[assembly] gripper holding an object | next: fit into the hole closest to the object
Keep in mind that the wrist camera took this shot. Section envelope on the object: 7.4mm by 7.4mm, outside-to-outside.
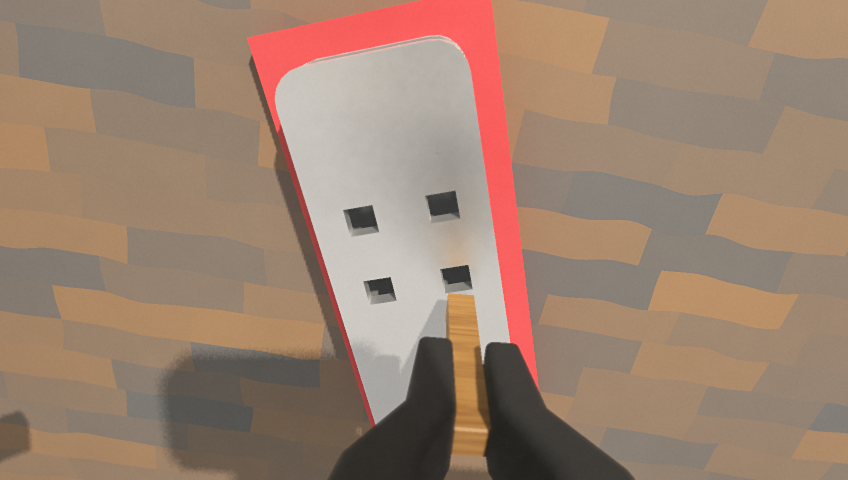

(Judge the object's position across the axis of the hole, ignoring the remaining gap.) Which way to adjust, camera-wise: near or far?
Near.

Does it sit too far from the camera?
Yes.

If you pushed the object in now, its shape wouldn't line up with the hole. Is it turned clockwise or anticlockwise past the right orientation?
It's turned clockwise past it.

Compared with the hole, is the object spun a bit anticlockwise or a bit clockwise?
clockwise
